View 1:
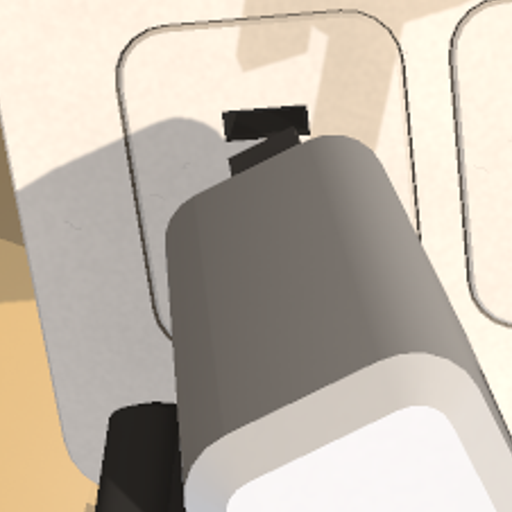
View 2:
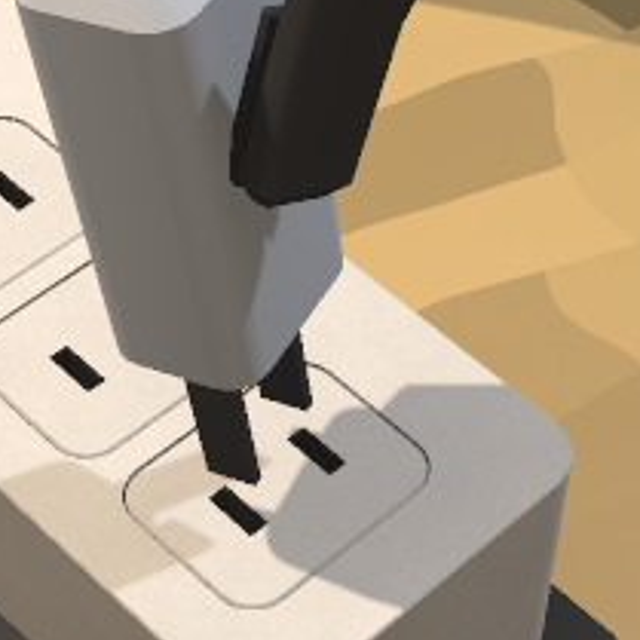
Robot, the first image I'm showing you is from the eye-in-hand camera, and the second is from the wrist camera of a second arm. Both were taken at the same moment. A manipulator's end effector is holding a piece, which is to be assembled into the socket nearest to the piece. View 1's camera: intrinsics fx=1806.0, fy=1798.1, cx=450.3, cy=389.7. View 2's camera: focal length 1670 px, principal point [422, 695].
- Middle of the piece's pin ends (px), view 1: [296, 209]
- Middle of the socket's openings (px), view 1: [274, 189]
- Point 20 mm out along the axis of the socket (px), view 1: [259, 271]
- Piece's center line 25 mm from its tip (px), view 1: [326, 318]
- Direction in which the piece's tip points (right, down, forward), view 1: [-0.17, -0.42, 0.89]
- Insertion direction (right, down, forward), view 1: [-0.02, -0.43, 0.90]
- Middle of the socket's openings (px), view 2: [277, 480]
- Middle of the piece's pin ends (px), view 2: [261, 438]
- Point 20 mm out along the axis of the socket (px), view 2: [268, 371]
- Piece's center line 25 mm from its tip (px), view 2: [225, 272]
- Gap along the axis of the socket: 6 mm
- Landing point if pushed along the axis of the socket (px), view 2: [264, 469]
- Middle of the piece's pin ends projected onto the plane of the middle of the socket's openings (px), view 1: [300, 187]

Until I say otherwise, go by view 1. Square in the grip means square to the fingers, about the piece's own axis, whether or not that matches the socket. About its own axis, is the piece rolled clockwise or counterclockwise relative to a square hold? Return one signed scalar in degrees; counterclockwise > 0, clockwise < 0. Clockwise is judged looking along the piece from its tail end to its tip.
25.2

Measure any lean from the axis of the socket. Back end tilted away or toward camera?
toward

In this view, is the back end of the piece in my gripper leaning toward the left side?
No

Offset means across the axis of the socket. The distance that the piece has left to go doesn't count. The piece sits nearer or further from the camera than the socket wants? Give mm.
Nearer, 1 mm.

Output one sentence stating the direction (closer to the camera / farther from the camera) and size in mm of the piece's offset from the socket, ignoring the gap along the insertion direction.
The piece is 1 mm closer to the camera.

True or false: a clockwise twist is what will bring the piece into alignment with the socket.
True

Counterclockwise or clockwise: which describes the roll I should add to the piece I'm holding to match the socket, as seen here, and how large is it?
Clockwise, 19.5°.

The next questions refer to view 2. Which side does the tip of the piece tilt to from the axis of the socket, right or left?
Right

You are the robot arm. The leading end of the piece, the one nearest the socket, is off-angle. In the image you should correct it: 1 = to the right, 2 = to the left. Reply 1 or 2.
2
